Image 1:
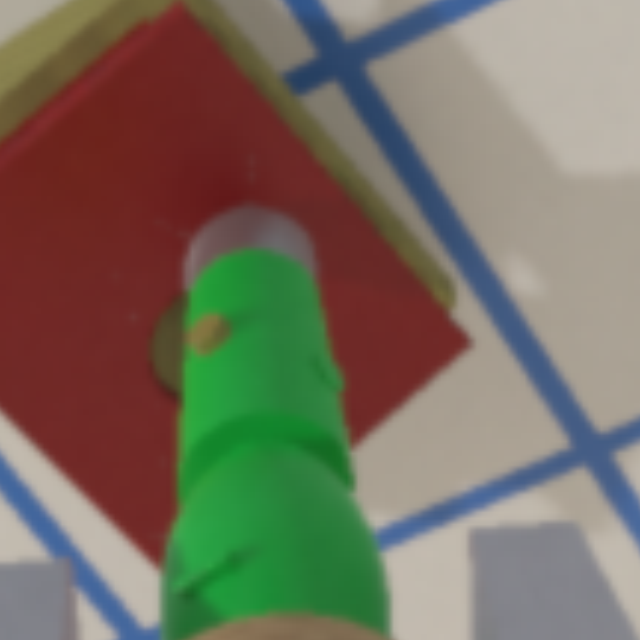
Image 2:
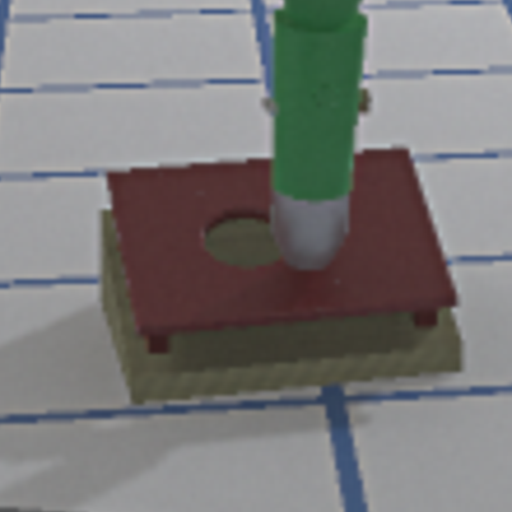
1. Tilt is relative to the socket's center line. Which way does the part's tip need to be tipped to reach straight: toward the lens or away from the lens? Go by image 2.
Away from the lens, by 15.8°.
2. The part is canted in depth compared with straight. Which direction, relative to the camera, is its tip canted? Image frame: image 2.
Toward the camera
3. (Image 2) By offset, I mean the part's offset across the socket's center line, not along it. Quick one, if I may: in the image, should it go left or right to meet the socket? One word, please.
left
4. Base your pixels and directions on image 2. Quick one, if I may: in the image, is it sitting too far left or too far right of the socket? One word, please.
right
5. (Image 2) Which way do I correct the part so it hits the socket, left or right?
left
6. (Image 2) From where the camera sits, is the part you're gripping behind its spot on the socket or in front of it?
In front
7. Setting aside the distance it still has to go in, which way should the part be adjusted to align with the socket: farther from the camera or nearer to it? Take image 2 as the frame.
Farther
